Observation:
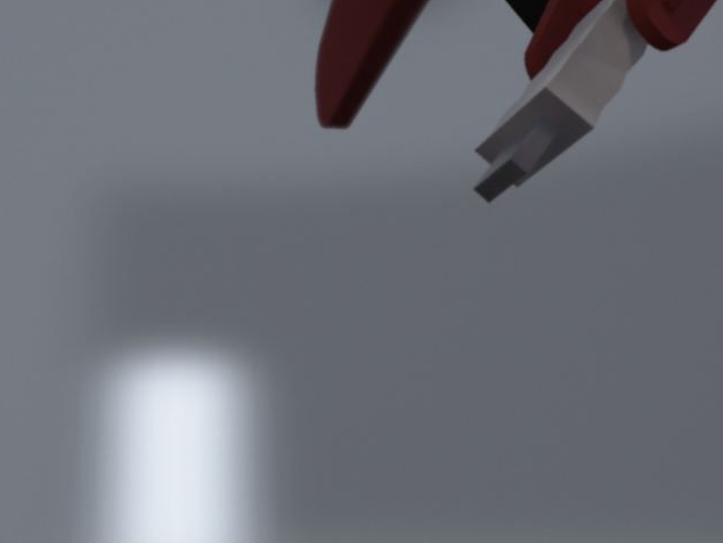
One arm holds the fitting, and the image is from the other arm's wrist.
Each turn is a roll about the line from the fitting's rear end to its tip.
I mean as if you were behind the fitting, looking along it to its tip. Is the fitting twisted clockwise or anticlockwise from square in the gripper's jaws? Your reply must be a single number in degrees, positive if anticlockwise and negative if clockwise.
-14

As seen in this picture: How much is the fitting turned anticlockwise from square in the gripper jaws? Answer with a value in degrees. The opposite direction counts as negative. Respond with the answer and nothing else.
14

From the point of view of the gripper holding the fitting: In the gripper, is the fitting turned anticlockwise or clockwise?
Clockwise

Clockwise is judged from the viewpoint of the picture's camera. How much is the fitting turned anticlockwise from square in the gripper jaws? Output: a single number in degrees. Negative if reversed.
14
